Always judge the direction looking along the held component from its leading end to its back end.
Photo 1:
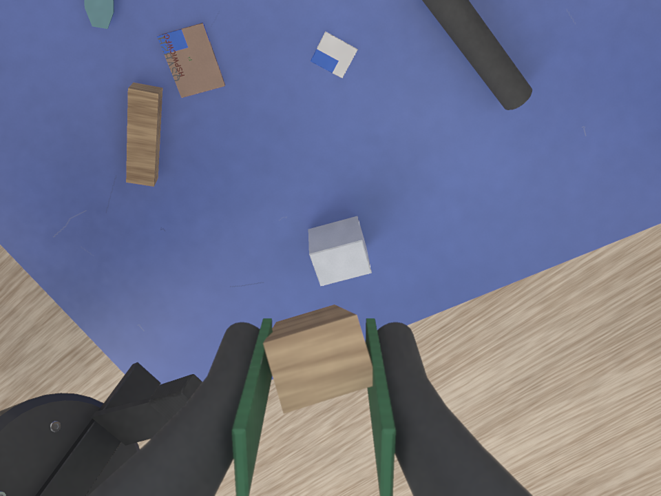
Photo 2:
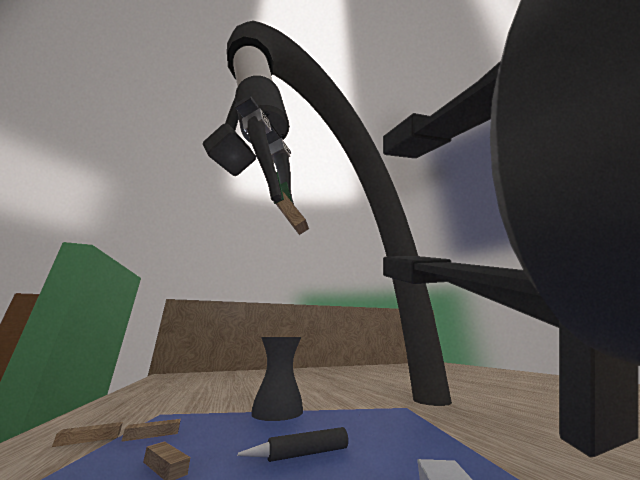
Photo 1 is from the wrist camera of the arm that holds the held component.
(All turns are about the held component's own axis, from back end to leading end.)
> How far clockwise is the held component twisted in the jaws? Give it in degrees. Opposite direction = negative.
16.5
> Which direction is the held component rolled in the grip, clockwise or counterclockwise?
clockwise
